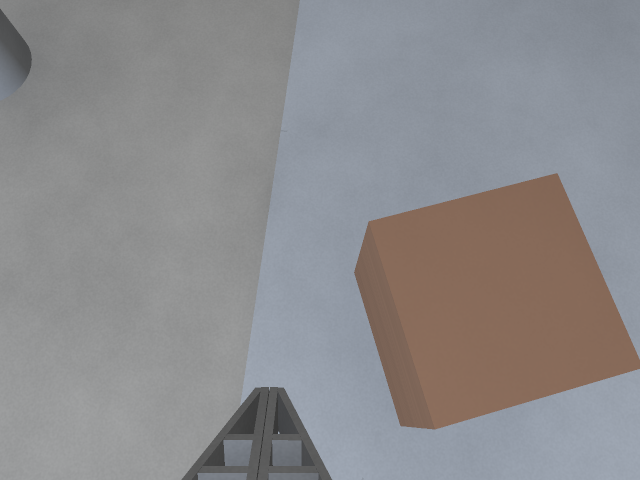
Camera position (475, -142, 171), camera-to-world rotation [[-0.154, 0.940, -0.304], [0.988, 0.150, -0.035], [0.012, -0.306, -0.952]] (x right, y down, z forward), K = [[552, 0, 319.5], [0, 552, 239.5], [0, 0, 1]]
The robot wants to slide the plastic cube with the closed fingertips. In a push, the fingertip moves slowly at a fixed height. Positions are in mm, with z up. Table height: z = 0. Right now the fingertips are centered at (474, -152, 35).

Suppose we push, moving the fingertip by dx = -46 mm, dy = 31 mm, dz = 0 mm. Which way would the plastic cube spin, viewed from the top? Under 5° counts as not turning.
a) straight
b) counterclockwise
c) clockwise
c

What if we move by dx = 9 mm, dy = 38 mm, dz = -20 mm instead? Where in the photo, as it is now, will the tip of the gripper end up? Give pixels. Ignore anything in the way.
(412, 468)

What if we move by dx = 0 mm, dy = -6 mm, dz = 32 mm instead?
(222, 398)

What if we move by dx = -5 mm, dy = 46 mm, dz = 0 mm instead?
(467, 417)
